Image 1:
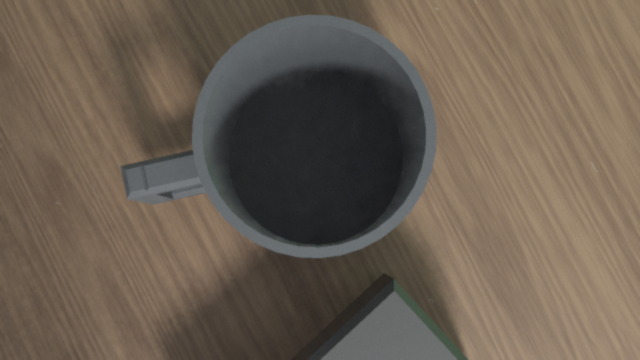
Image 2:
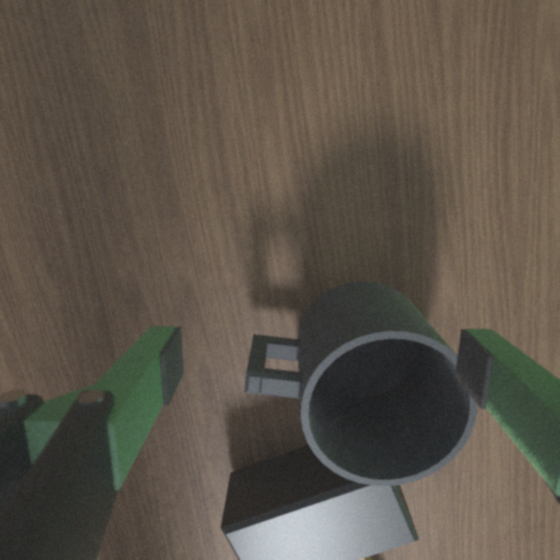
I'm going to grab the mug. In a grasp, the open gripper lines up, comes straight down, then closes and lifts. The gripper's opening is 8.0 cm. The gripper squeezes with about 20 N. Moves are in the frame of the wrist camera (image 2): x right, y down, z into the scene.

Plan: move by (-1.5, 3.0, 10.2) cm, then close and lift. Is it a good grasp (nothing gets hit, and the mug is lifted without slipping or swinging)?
Yes

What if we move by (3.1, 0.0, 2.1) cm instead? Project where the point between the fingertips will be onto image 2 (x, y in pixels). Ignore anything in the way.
(403, 341)

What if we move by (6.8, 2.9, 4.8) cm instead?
(478, 402)

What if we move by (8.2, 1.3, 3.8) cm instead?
(526, 369)

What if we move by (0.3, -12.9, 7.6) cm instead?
(311, 48)

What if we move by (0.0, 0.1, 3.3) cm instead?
(311, 339)

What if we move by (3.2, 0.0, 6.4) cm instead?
(378, 327)

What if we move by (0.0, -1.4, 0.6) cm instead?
(317, 301)
